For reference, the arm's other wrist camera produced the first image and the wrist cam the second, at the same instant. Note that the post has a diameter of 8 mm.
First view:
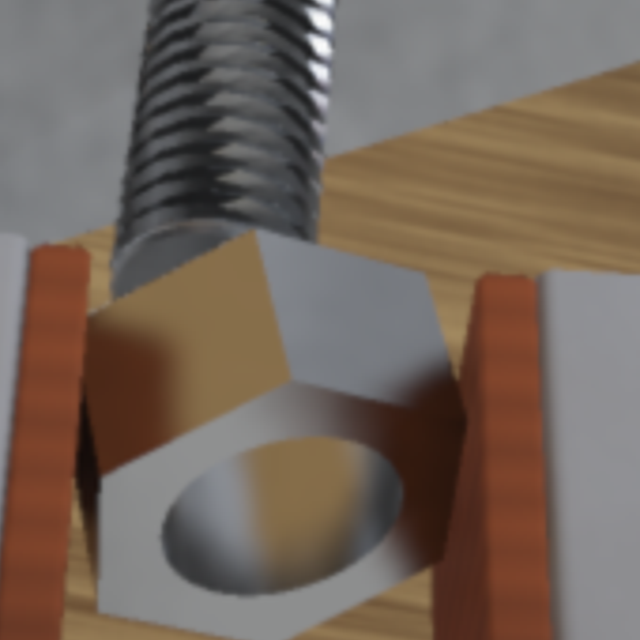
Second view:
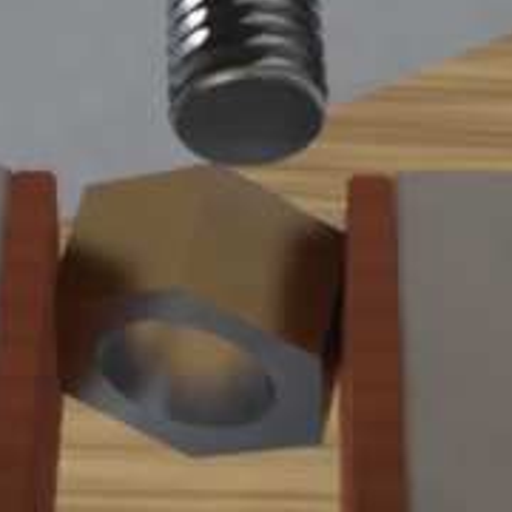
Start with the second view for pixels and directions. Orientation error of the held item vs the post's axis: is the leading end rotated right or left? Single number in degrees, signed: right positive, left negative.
+16
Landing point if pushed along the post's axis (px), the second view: (217, 159)
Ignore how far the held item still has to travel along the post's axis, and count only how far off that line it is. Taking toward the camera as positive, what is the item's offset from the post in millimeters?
-2.9 mm
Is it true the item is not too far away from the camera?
No
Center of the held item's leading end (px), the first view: (245, 358)
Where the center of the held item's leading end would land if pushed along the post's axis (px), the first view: (256, 250)
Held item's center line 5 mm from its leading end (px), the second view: (195, 341)
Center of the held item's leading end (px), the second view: (220, 248)
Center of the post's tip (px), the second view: (249, 122)
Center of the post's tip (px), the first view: (209, 298)
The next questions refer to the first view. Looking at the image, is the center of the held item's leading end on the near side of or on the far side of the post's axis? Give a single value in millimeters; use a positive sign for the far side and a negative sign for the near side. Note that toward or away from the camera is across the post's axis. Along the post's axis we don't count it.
-3.0
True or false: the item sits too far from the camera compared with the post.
False
